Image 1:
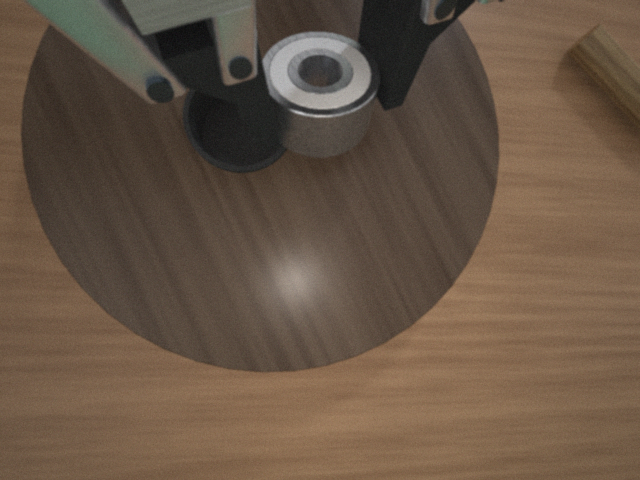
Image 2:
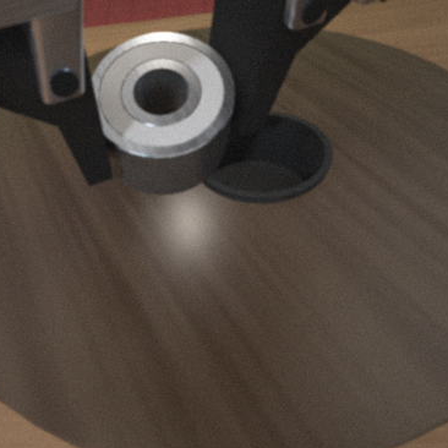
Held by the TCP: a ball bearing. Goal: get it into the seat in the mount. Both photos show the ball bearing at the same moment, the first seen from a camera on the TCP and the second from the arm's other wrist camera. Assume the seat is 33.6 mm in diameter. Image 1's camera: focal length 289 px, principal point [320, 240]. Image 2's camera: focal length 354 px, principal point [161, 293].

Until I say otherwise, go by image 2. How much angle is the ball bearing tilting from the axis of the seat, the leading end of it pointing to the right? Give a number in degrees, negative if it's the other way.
-5

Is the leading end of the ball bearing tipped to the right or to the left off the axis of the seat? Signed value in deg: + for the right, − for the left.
-5

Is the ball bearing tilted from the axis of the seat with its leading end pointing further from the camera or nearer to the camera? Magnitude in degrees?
Further, 19°

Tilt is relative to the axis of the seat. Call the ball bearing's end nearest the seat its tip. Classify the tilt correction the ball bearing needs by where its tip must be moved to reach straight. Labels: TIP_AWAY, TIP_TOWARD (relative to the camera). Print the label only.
TIP_TOWARD

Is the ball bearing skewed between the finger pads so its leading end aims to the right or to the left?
Right

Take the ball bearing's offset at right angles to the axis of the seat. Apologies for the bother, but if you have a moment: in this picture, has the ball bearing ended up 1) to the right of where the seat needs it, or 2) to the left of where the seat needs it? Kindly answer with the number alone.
2

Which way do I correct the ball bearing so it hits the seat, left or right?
right
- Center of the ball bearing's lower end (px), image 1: [318, 115]
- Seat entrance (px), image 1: [240, 116]
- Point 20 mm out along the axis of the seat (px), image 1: [228, 81]
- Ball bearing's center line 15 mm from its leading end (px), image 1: [320, 74]
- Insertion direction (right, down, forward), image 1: [-0.11, 0.05, 0.99]
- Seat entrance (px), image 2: [260, 150]
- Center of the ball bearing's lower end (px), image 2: [163, 138]
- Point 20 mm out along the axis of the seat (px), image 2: [270, 72]
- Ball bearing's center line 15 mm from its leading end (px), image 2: [161, 95]
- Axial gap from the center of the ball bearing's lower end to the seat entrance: 6 mm
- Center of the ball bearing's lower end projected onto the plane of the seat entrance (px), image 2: [165, 157]
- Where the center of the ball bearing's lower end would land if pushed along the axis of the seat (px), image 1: [316, 123]

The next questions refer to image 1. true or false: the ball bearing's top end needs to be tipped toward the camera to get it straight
true

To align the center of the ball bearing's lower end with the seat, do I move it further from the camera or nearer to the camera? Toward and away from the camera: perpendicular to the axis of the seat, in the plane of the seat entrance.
Further

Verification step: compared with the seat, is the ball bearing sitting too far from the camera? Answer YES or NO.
NO
